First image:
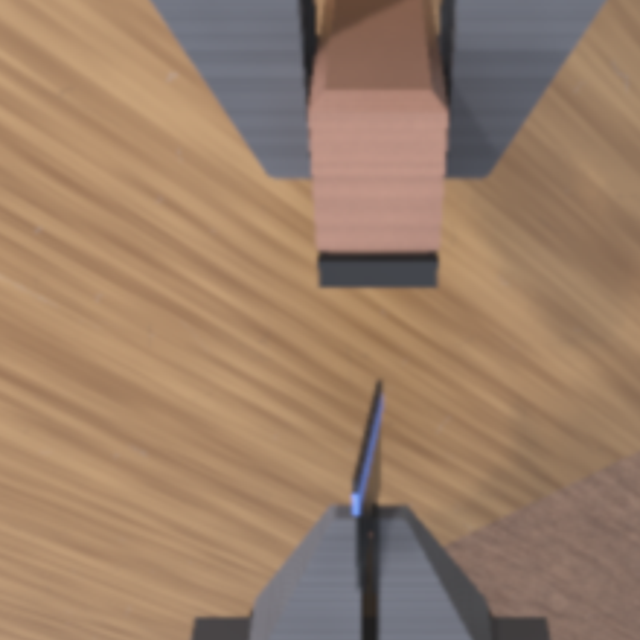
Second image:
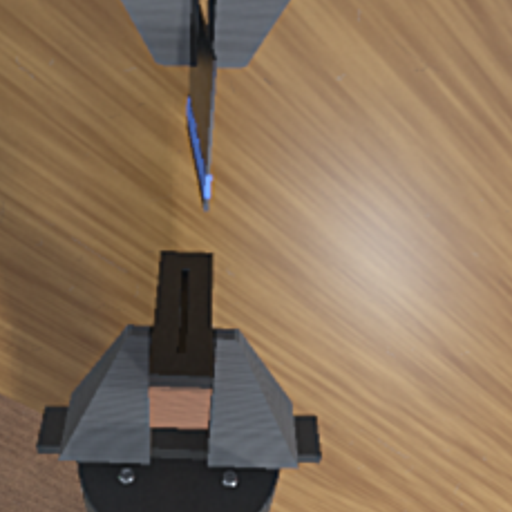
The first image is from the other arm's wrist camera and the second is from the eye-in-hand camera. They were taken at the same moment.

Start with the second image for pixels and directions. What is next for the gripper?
Swing the gripped flat cable's rear end 2 degrees away from the viewer, pivoting on its leading end. Twist it 10 degrees clockwise, as seen from its rear end. Shift the gripped flat cable 2.0 mm to the left. Then guide it straight in.
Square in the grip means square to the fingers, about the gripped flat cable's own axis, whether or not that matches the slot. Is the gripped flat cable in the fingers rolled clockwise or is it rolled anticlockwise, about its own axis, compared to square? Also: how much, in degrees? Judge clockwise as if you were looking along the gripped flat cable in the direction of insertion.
anticlockwise, 10 degrees
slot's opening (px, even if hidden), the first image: [378, 204]
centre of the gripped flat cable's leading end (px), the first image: [368, 426]
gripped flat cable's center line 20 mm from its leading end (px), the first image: [368, 491]
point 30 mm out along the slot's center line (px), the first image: [378, 344]
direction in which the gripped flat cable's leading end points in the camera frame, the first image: [0.00, -0.79, -0.61]
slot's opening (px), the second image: [183, 307]
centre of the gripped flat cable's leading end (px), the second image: [196, 166]
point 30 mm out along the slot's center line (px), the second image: [186, 233]
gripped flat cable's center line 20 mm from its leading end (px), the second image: [200, 92]
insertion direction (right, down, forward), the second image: [-0.04, 0.76, 0.65]
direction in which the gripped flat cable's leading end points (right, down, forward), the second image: [-0.04, 0.73, 0.68]
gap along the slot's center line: 52.0 mm
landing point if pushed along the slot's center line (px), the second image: [191, 309]
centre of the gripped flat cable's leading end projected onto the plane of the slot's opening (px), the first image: [365, 205]
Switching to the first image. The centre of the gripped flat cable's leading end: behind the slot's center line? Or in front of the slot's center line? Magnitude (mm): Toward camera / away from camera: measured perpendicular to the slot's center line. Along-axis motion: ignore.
in front, 0.2 mm
